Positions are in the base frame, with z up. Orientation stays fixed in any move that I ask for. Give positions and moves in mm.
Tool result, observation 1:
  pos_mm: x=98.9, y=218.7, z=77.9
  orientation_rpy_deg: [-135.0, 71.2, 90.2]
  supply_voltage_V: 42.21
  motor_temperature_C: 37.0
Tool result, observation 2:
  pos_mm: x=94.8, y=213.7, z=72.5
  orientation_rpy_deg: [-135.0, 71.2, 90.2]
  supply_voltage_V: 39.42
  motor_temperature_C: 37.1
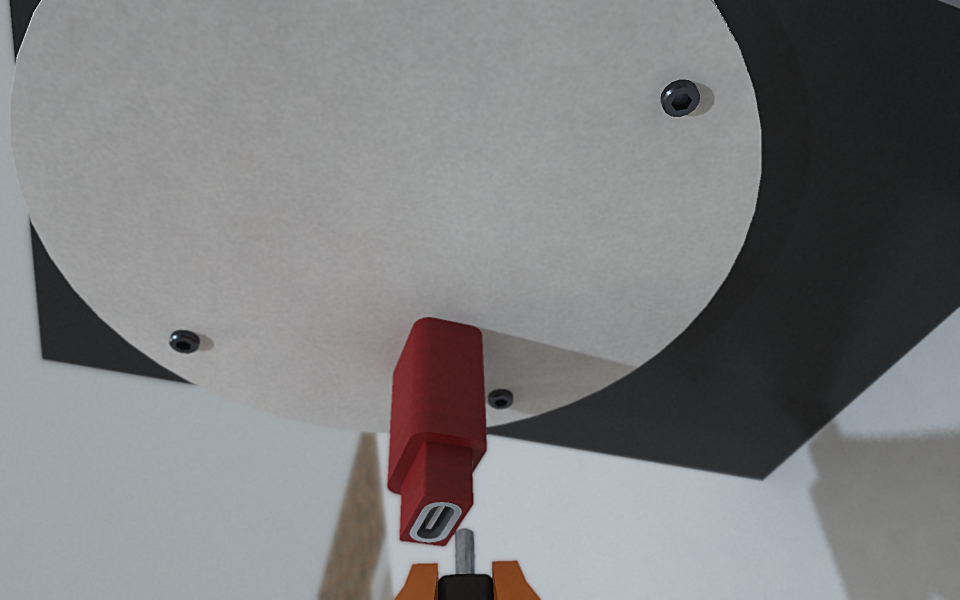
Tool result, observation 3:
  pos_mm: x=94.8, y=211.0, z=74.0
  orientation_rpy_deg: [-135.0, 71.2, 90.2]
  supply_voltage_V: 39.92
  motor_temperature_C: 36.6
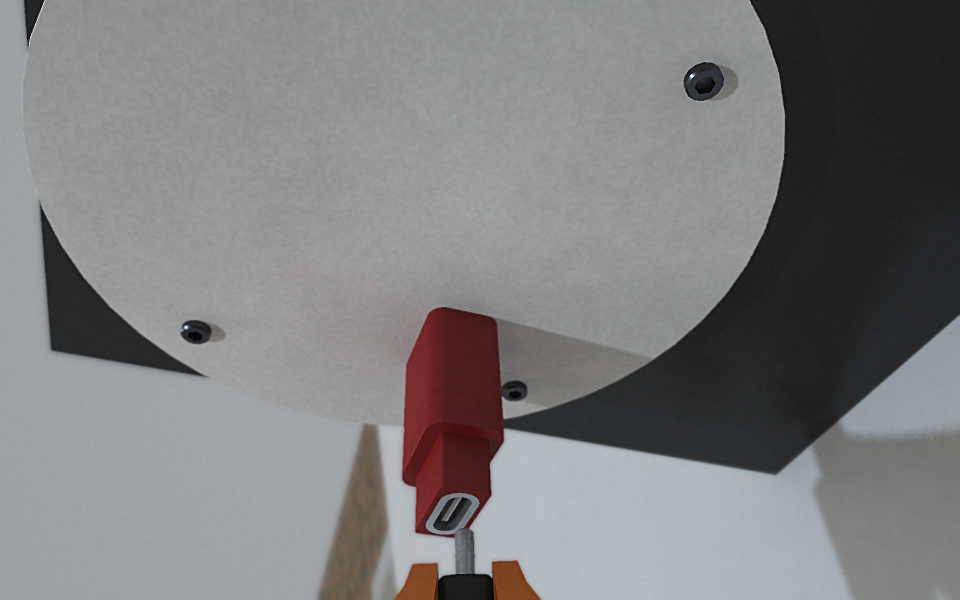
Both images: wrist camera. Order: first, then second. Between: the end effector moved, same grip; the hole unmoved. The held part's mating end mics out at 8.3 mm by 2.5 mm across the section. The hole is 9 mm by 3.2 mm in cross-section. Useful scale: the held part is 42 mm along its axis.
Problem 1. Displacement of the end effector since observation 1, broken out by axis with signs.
x=-4.1, y=-7.7, z=-3.9
